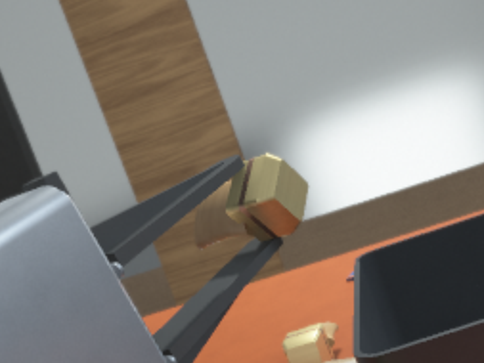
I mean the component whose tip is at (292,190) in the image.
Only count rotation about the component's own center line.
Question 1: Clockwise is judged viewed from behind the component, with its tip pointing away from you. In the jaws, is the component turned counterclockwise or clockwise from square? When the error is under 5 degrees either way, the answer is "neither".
Clockwise
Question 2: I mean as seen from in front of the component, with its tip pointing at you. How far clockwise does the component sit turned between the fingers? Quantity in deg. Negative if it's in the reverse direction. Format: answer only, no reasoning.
-30
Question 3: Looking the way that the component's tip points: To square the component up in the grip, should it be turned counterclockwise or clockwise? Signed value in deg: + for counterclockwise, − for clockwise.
30
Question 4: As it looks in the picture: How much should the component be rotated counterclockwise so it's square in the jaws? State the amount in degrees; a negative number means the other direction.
-30
